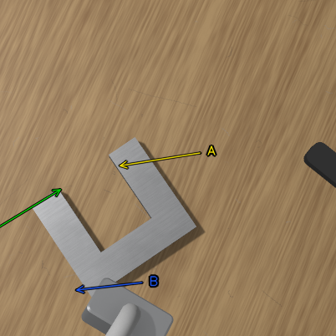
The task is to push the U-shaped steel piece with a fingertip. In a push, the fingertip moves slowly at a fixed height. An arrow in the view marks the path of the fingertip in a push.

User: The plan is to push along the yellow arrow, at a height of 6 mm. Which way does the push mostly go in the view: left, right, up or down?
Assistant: left

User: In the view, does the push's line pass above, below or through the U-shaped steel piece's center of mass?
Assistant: Above it

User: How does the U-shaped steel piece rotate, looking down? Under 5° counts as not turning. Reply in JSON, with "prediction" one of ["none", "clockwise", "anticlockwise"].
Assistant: {"prediction": "anticlockwise"}
